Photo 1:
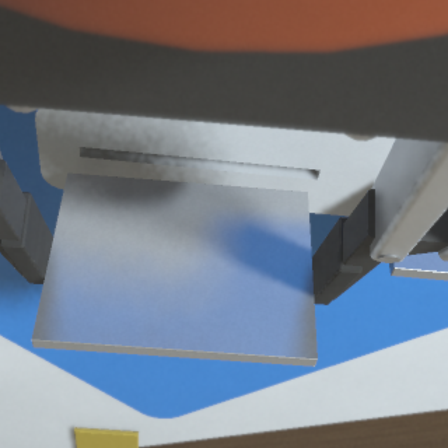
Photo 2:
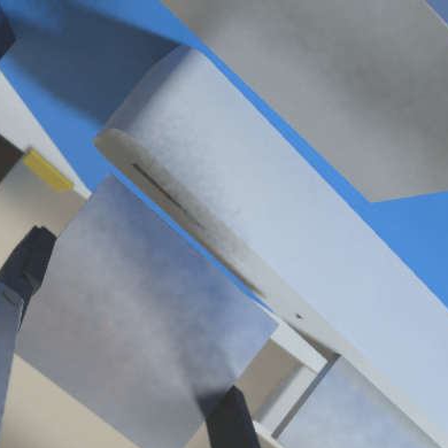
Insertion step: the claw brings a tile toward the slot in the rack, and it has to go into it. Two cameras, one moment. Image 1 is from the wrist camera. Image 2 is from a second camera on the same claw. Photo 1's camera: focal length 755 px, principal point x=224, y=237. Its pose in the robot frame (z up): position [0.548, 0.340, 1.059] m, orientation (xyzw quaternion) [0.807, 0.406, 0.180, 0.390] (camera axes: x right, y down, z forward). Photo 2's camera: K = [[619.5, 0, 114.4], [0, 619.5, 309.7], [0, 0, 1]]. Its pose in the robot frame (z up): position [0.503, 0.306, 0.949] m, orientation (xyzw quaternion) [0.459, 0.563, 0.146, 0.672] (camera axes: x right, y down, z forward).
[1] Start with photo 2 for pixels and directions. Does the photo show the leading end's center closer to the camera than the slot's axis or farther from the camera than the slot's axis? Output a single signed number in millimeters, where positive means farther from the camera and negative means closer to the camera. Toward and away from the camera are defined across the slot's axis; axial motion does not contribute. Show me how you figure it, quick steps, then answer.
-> Photo 2: leading end at x=197, y=252, slot at x=221, y=245
Photo 1: leading end at x=188, y=186, slot at x=200, y=163
Let g be the gap along the axis, d the offset away from photo 2's camera, and s the offset to the right in photo 2
s ≈ -4.2 mm
In photo 2 it looks 5.8 mm out along the axis: 0.97 g + 0.24 d = 5.8
In photo 1 it looks 6.7 mm out along the axis: 0.71 g + 0.67 d - 0.21 s = 6.7
Solving: g = 5.2 mm, d = 3.2 mm
Final answer: 3.2
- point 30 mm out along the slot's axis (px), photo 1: x=195, y=245
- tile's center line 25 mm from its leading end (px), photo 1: x=183, y=254
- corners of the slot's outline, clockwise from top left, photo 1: x=79, y=146, x=320, y=170, x=317, y=179, x=79, y=156
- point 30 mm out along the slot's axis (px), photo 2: x=156, y=327
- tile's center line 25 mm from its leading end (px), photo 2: x=144, y=319
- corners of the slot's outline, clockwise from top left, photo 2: x=131, y=164, x=135, y=163, x=303, y=319, x=296, y=317
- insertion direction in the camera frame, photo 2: [0.62, -0.78, 0.06]
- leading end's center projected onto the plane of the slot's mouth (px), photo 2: x=208, y=238
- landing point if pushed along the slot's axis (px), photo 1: x=189, y=173
